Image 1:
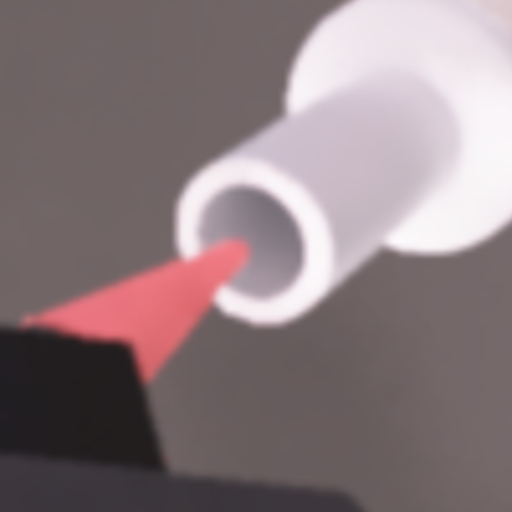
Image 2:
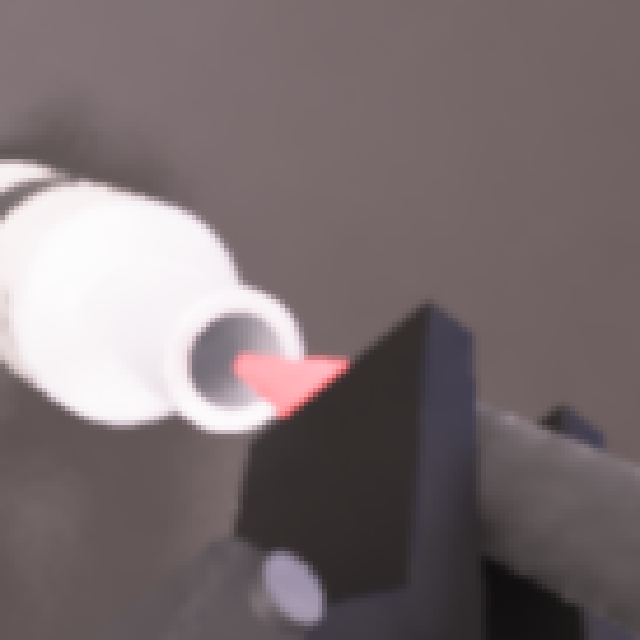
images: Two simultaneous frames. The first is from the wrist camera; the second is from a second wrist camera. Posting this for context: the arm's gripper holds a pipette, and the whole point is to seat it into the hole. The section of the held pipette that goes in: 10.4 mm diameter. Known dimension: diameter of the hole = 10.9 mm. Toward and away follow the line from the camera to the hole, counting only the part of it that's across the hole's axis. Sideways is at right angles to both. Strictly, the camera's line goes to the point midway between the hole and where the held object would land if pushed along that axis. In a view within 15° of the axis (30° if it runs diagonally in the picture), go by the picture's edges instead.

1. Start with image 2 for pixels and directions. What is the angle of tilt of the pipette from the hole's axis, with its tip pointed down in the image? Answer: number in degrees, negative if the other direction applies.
0
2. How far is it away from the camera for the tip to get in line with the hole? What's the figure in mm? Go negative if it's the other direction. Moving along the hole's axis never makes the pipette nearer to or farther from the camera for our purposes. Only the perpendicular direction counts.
0
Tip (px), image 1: (238, 250)
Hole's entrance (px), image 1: (250, 242)
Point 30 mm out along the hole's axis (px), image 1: (69, 376)
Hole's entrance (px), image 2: (236, 361)
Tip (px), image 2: (245, 365)
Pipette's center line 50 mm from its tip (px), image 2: (466, 468)
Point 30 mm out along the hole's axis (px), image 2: (352, 416)
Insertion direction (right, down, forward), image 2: [-0.51, -0.11, 0.86]
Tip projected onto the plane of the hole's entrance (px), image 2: (237, 361)
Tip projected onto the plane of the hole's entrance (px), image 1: (250, 241)
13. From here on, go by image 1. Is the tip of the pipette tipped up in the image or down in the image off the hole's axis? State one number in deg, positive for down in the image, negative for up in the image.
0
